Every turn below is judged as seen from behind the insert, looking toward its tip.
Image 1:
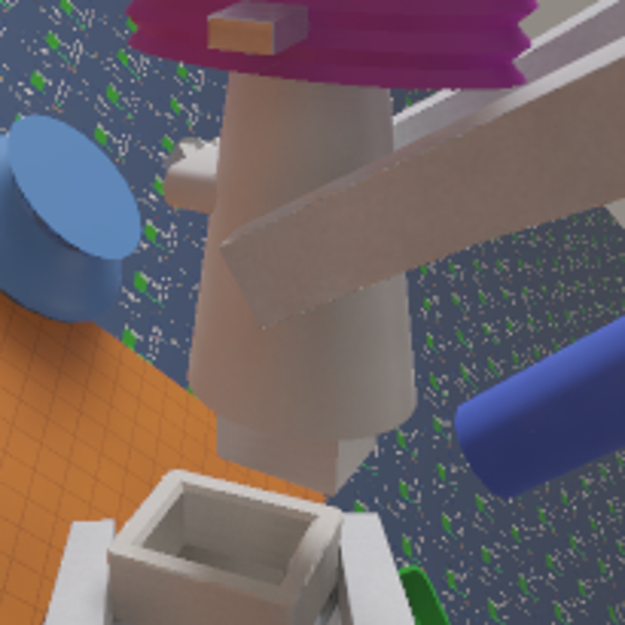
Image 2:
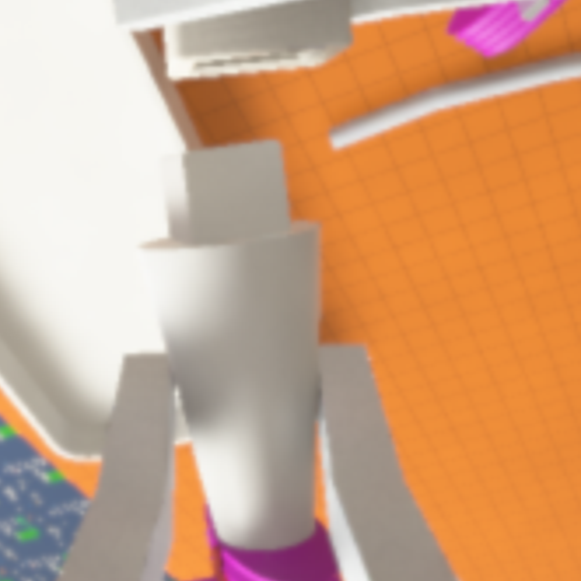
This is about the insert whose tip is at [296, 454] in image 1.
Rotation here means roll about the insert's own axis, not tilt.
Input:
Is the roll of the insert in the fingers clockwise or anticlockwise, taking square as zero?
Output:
Clockwise

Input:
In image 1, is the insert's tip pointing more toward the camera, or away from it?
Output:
Away

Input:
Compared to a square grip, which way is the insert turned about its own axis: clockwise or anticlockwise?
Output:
Clockwise
